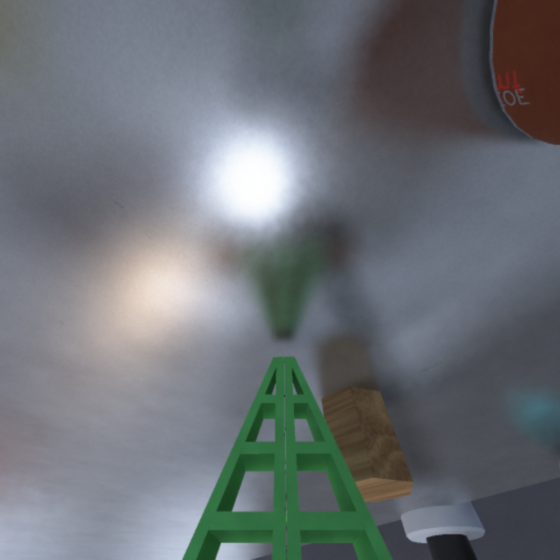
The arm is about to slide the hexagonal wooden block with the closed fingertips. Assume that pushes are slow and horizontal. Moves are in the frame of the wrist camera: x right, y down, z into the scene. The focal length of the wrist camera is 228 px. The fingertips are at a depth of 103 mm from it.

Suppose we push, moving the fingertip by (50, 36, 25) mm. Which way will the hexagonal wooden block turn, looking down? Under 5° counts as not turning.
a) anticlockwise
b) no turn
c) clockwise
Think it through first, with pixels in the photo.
The push goes from (284, 362) to (372, 411).
In the photo, it goes mostly right.
The center of mass is at (360, 441). Projected to the push's height, it's at (354, 417).
The push's line passes above the center of mass.
Pushing right, above the center of mass, turns it clockwise.
Answer: c

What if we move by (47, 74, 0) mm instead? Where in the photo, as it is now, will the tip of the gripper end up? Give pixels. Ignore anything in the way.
(388, 526)

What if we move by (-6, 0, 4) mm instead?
(270, 359)

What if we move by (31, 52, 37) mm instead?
(332, 425)

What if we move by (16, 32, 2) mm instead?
(317, 428)
